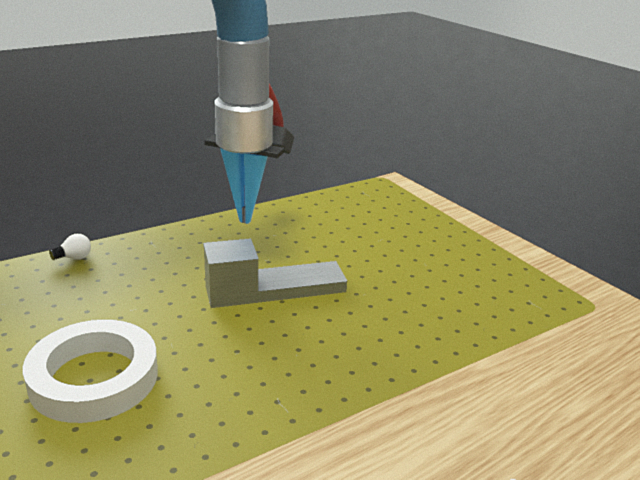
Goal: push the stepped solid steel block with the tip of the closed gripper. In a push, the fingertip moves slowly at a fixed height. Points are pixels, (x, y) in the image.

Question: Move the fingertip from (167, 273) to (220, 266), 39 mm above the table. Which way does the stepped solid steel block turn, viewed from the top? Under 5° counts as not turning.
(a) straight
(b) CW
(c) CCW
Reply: a
